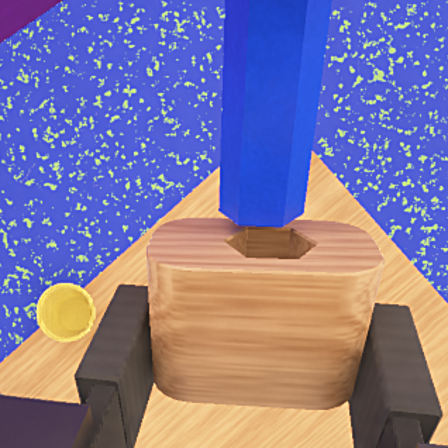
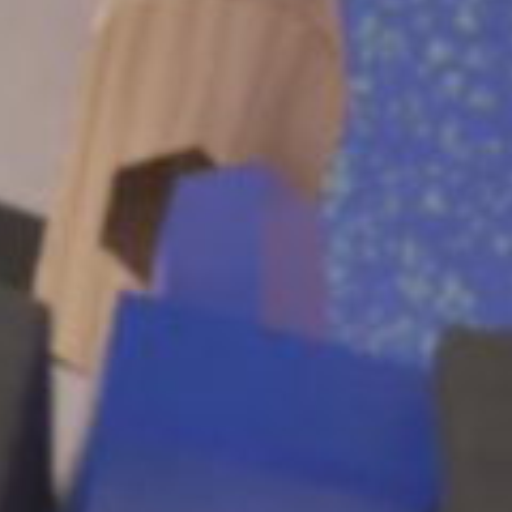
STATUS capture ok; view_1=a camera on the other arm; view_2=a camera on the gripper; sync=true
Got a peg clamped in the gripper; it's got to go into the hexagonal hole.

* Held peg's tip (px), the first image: (260, 214)
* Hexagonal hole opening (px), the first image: (270, 241)
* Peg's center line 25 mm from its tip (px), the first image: (277, 4)
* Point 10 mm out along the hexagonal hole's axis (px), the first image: (277, 168)
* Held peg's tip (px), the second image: (236, 231)
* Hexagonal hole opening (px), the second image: (178, 223)
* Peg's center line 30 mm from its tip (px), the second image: (226, 449)
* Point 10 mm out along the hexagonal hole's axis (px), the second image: (170, 281)
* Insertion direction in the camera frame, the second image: [0.14, -0.55, 0.83]
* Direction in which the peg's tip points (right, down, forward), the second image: [0.14, -0.55, 0.83]
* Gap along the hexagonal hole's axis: 2.5 mm
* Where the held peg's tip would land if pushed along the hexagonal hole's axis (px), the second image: (236, 218)
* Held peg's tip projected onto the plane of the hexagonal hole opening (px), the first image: (259, 230)
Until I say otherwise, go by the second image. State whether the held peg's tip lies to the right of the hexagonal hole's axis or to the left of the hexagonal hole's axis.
Right
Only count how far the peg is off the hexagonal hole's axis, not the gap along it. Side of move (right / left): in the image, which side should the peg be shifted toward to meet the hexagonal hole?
Left
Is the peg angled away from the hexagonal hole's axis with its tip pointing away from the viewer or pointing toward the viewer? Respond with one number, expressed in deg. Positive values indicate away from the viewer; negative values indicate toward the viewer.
0
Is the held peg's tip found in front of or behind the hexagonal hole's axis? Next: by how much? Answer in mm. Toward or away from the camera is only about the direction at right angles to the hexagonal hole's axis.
In front, 0.8 mm
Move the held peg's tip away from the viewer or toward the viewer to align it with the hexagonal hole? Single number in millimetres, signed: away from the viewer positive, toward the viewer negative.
+0.8
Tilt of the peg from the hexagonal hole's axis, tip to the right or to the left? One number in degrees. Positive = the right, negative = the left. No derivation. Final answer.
0
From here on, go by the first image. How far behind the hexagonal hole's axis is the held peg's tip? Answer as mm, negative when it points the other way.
+4.1
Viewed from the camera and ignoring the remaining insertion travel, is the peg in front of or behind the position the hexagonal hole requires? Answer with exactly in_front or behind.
behind
